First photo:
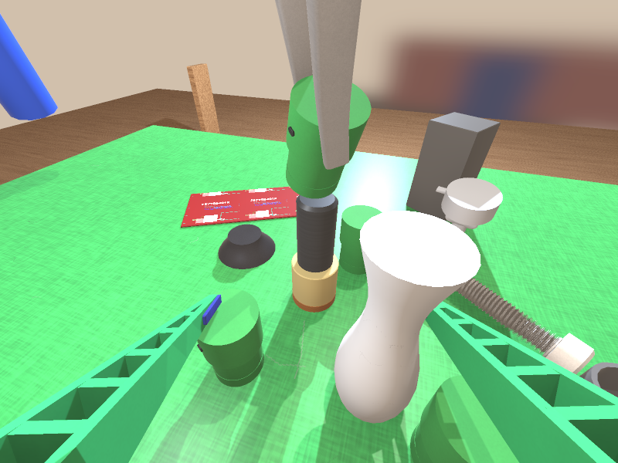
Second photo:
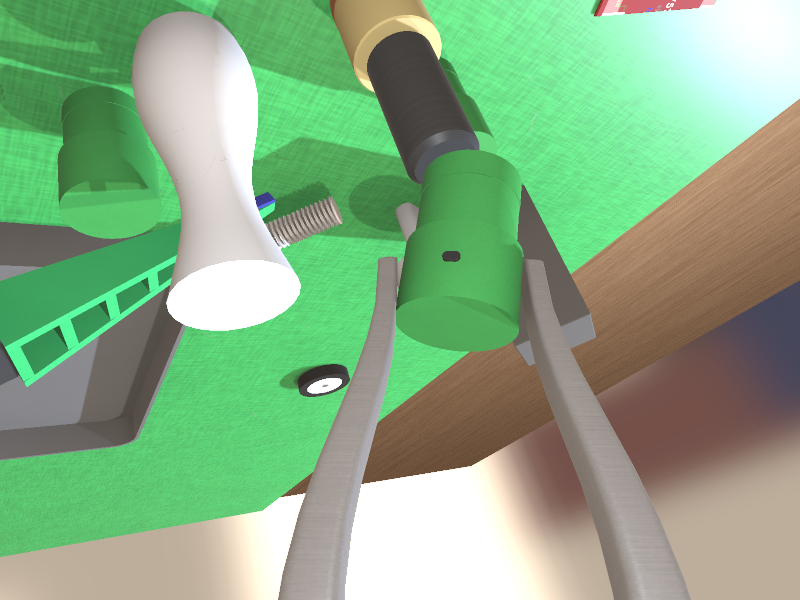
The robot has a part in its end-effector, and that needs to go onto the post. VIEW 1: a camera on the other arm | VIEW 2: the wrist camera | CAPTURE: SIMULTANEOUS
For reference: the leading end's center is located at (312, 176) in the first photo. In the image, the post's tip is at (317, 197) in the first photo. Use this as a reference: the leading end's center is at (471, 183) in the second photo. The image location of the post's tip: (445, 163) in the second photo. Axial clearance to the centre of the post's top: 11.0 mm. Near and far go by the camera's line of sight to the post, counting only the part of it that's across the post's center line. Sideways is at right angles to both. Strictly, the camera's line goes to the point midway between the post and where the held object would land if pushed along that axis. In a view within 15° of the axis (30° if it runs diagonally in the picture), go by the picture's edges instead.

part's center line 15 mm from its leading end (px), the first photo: (317, 157)
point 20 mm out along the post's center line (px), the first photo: (318, 164)
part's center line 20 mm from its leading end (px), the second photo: (465, 238)
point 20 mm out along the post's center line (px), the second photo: (467, 213)
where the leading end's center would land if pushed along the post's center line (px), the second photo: (459, 156)
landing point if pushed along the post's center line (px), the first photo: (311, 194)
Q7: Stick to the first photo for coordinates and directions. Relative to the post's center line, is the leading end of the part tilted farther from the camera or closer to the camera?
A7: farther
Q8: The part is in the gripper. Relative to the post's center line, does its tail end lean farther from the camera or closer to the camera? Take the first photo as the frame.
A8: closer
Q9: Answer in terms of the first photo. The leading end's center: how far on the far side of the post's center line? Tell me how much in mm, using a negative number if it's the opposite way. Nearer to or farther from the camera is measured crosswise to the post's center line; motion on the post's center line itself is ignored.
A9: 3.7
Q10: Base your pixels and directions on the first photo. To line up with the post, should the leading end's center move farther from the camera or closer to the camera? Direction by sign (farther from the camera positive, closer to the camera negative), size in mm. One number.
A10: -3.7
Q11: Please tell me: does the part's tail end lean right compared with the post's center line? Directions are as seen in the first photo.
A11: yes
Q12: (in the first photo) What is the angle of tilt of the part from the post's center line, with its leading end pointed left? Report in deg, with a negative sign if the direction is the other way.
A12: 8.7
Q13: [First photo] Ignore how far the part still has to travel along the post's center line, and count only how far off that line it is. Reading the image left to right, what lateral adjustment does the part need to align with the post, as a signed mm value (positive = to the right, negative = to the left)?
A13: +3.1 mm
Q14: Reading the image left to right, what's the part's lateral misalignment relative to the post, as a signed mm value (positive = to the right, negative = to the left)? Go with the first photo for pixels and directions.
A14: -3.1 mm
